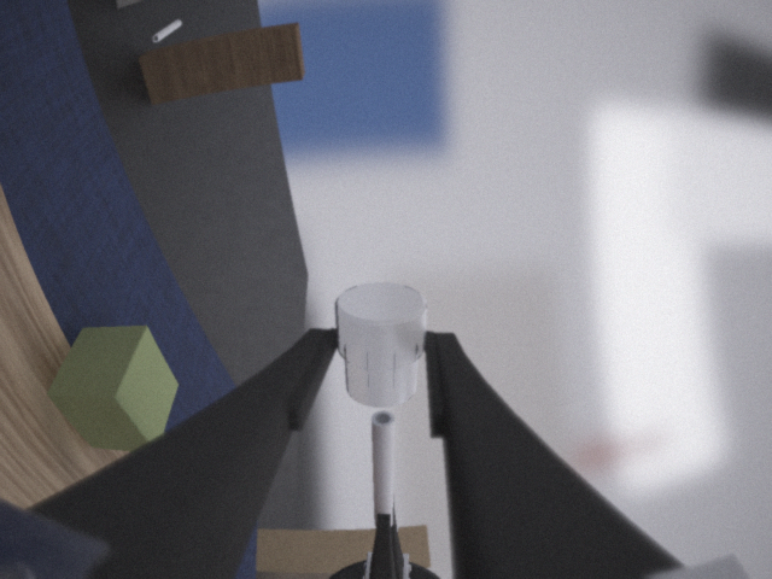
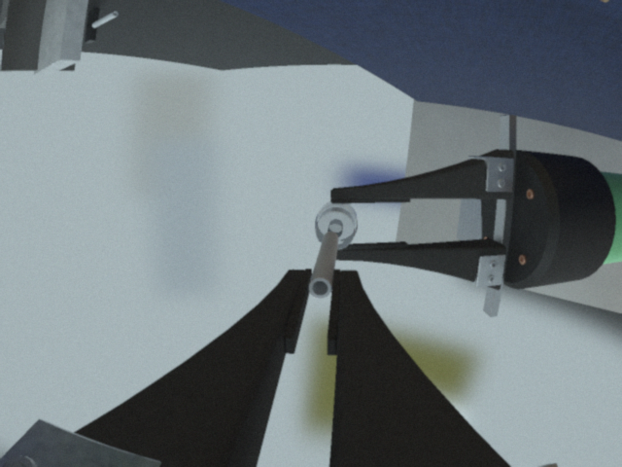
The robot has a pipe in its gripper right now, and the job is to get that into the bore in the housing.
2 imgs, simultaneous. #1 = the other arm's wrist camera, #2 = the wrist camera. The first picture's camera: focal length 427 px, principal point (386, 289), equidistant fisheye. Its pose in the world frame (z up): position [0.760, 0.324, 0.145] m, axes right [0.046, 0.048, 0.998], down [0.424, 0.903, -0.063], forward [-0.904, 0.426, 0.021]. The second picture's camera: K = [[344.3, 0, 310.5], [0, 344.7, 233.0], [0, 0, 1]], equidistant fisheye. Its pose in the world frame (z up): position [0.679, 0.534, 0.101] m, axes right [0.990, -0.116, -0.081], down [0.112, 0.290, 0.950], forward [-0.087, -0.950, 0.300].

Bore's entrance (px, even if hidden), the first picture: (381, 386)
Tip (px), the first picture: (382, 418)
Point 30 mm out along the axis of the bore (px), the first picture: (381, 465)
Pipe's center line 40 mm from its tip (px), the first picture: (383, 505)
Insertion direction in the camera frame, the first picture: [0.00, -0.91, -0.42]
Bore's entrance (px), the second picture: (335, 231)
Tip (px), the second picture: (330, 238)
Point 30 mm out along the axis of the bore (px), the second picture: (331, 251)
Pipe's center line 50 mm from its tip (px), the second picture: (320, 287)
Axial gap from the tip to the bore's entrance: 0.012 m
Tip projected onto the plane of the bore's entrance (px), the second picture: (332, 231)
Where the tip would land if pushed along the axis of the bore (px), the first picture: (382, 383)

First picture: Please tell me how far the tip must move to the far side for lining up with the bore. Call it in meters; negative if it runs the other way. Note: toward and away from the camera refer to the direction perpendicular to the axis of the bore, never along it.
-0.001

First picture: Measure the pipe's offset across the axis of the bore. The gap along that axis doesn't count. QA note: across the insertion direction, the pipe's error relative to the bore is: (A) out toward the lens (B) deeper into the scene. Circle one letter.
B

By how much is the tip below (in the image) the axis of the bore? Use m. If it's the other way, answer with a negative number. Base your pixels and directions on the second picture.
0.000
